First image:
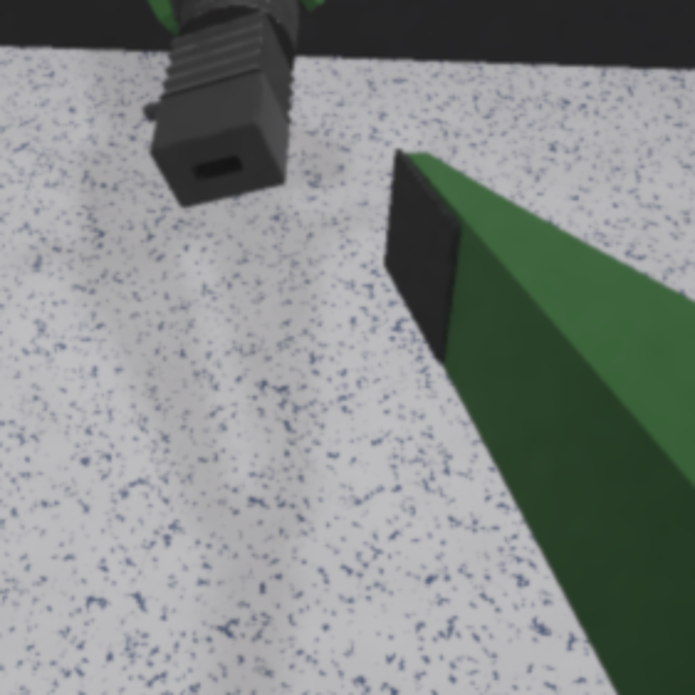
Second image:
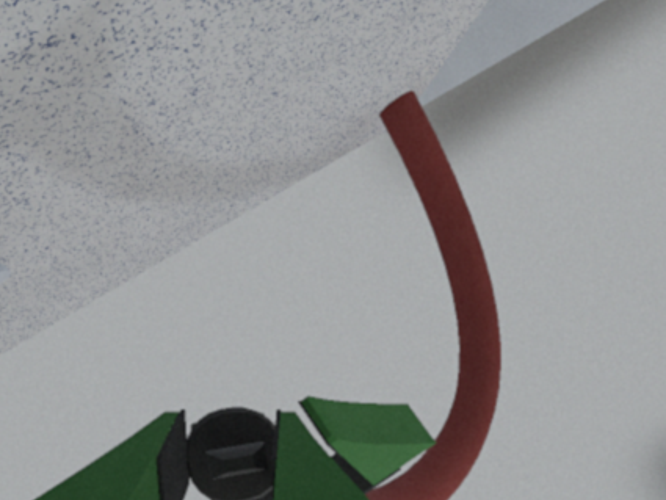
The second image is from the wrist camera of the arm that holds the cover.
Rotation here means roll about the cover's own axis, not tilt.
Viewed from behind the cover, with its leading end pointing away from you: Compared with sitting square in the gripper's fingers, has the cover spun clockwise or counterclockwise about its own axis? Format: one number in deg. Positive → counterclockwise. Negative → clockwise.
9
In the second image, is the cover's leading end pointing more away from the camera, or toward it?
away
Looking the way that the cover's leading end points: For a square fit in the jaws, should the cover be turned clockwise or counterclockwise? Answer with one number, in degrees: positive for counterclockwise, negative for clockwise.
-9
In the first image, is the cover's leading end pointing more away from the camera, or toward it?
toward
